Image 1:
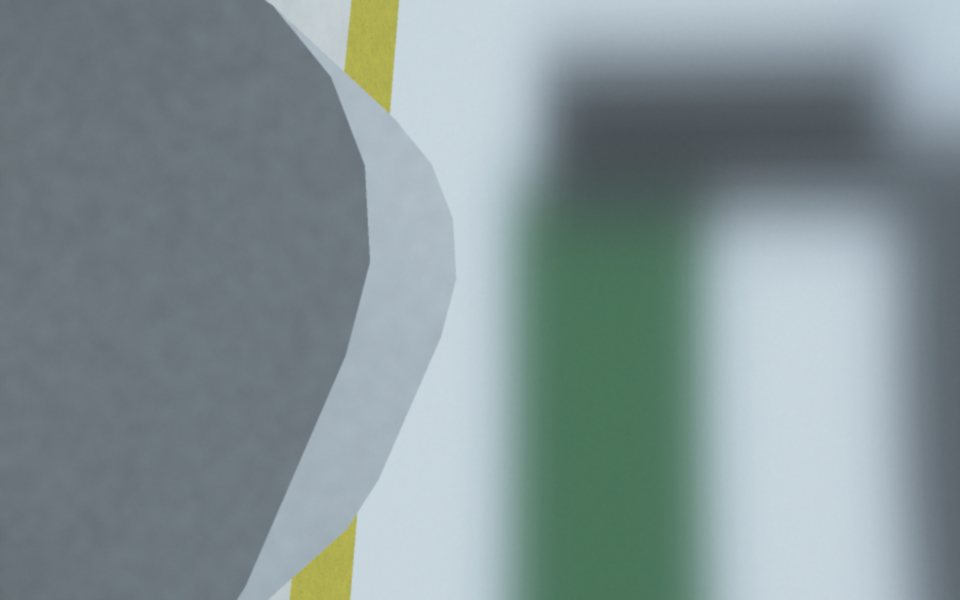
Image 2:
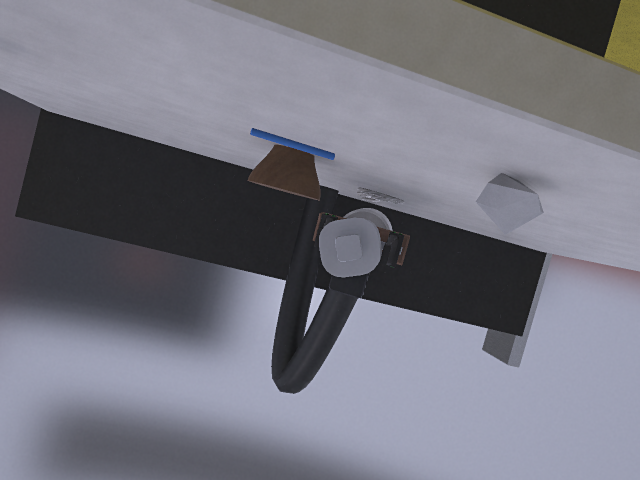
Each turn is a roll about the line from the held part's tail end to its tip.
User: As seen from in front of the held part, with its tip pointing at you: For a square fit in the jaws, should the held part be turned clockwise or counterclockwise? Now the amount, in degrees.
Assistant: 24° clockwise
